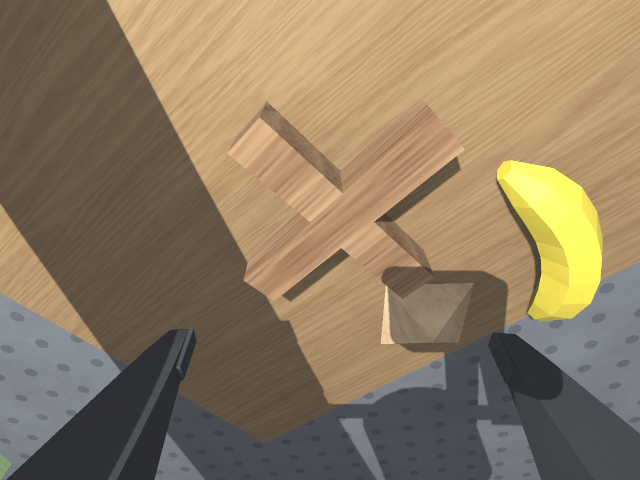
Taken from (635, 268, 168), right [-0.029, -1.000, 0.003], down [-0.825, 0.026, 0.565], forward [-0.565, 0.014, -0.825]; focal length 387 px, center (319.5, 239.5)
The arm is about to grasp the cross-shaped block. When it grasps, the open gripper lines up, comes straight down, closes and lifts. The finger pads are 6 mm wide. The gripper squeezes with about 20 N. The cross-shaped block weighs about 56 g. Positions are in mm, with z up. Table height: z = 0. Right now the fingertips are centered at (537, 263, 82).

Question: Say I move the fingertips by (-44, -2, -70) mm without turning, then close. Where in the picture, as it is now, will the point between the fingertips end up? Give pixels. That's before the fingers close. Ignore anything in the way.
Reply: (340, 292)

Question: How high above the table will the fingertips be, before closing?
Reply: 12 mm

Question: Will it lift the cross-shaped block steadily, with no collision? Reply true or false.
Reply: false
